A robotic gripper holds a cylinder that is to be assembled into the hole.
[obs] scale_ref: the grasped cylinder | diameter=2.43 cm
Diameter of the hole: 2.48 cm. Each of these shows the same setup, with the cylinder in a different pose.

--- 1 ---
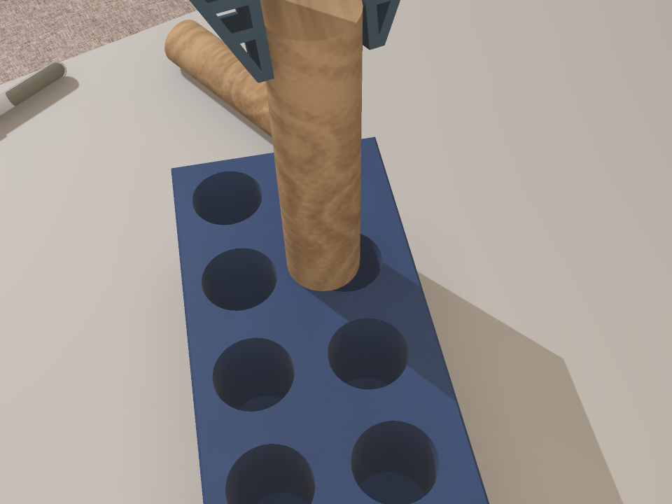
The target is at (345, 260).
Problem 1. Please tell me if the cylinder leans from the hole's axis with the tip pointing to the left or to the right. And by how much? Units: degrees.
0 degrees

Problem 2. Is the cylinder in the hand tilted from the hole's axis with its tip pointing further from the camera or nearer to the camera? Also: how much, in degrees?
0 degrees

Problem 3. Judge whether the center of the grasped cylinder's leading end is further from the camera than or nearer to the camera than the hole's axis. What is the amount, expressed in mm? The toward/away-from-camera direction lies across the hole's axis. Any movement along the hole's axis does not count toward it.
0 mm
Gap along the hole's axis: 0 mm

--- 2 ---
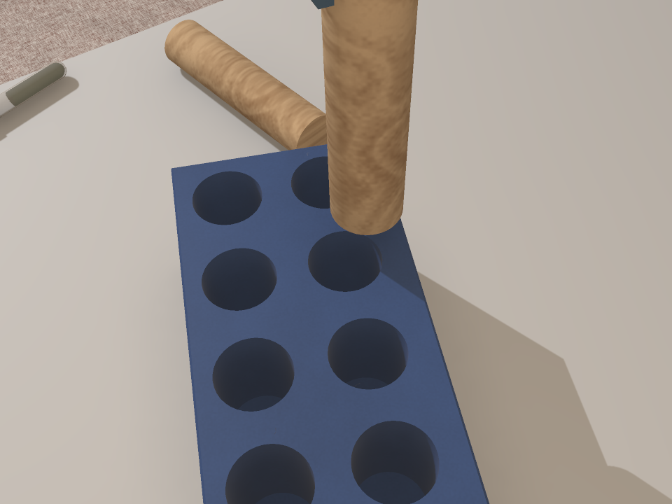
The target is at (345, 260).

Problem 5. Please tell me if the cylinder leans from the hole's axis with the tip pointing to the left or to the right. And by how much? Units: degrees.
0 degrees

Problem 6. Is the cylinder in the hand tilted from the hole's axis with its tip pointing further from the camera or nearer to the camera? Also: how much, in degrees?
0 degrees

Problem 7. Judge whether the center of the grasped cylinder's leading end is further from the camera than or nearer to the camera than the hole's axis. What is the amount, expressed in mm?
Further, 15 mm
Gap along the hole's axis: 10 mm

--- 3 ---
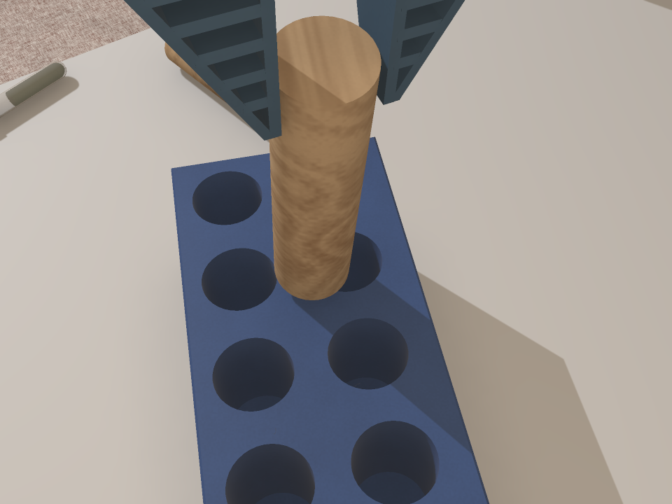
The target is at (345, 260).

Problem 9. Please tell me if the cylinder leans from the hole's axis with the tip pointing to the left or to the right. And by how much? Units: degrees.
Left, 4 degrees

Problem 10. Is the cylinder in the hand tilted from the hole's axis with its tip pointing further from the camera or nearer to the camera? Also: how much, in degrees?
Further, 10 degrees

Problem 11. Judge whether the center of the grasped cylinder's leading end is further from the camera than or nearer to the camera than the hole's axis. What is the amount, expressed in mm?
Nearer, 5 mm
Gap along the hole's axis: 4 mm

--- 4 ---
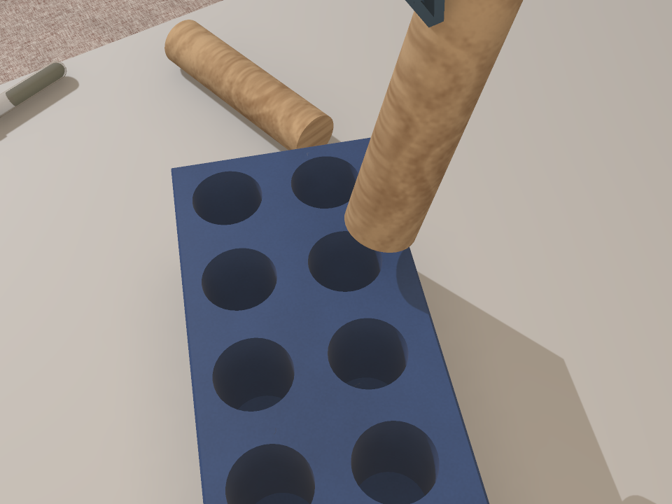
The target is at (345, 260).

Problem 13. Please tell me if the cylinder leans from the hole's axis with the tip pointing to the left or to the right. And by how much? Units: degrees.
Left, 14 degrees

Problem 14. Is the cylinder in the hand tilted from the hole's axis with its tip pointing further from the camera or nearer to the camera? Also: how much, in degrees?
Nearer, 6 degrees

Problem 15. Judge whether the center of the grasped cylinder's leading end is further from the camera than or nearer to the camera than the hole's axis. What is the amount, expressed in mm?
Further, 6 mm
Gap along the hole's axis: 12 mm

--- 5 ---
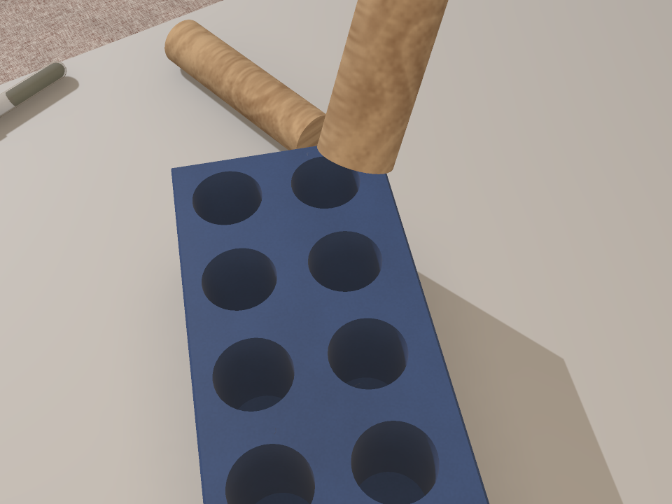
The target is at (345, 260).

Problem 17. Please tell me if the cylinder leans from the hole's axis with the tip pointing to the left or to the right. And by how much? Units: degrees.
Left, 16 degrees

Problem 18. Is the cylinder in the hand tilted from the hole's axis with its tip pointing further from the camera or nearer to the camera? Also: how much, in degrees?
Nearer, 27 degrees

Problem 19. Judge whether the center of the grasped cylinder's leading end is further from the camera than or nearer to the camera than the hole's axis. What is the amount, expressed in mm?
Further, 14 mm
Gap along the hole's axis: 35 mm

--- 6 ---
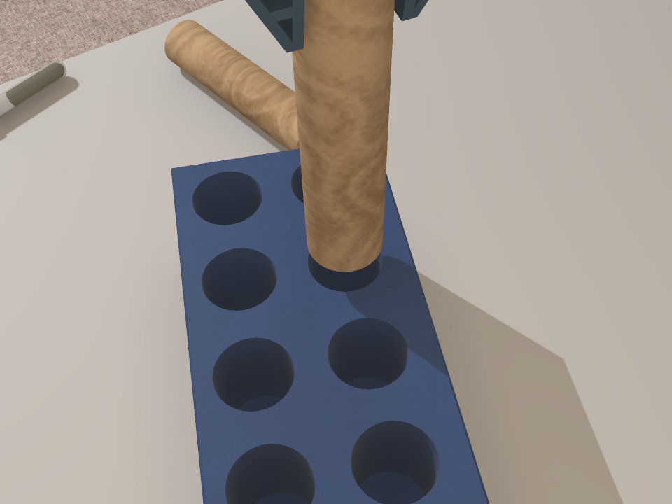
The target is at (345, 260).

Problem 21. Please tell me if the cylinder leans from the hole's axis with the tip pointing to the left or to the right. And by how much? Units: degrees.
0 degrees

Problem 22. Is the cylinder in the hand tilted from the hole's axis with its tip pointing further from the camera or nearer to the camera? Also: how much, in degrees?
0 degrees

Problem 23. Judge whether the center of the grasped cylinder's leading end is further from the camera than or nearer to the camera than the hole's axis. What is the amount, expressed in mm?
0 mm
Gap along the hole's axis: 11 mm

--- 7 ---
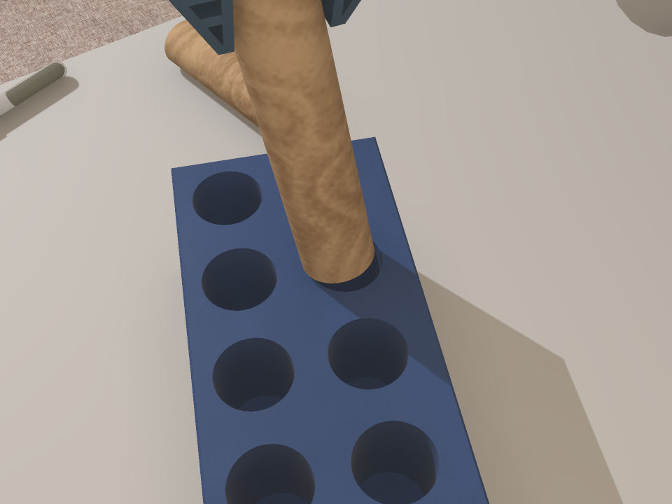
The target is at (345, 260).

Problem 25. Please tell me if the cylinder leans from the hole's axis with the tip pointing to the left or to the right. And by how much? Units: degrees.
Right, 9 degrees

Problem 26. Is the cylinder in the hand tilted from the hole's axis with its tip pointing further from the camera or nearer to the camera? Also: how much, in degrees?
Nearer, 8 degrees

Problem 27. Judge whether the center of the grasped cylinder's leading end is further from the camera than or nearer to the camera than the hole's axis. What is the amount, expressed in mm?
0 mm
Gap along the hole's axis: 3 mm

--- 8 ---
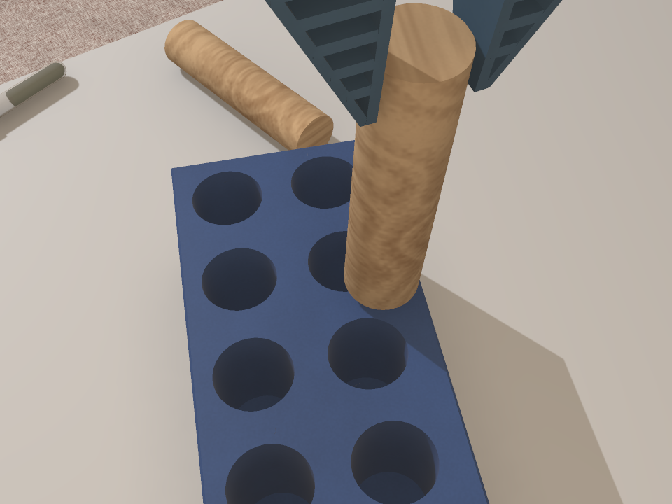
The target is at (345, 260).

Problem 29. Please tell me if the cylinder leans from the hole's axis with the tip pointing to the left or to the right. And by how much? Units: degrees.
Left, 3 degrees

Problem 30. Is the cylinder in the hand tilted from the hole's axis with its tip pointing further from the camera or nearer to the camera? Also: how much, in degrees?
Further, 4 degrees

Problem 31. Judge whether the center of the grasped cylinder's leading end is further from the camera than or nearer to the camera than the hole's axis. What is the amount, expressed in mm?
Nearer, 8 mm
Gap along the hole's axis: 3 mm
